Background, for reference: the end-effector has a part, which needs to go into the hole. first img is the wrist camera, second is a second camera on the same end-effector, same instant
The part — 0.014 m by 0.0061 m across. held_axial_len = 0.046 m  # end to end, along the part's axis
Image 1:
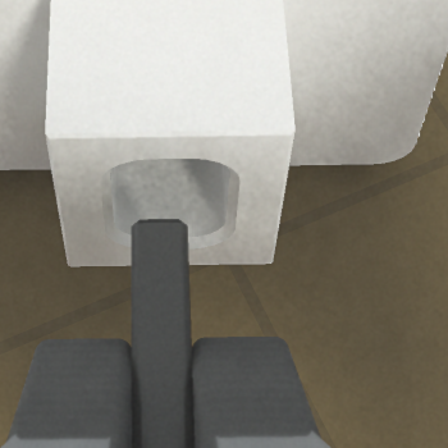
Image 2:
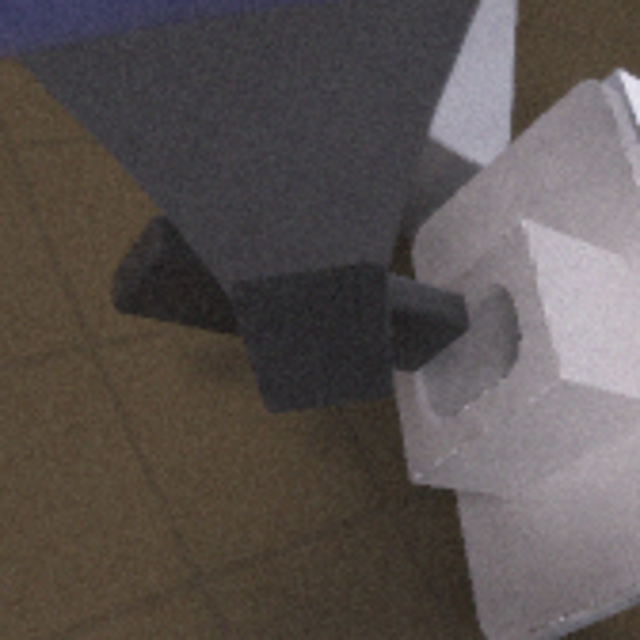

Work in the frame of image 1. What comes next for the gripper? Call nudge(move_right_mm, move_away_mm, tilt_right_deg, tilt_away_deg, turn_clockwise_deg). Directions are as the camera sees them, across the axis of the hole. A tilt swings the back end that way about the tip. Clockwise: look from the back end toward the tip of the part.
nudge(1.3, 1.3, 0, 0, 0)
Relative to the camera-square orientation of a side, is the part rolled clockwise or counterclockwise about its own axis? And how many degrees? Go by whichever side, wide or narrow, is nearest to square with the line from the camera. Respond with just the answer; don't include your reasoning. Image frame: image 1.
0°
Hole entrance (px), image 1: [170, 207]
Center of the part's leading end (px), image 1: [159, 243]
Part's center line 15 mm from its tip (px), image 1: [162, 376]
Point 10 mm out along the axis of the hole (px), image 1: [172, 290]
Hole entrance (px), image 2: [464, 354]
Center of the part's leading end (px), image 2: [440, 335]
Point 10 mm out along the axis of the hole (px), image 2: [408, 340]
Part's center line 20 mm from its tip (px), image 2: [319, 305]
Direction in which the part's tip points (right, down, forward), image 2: [0.79, 0.11, 0.61]
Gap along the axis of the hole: 5.0 mm
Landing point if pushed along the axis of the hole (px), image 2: [468, 342]
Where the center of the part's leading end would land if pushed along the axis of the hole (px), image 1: [158, 202]
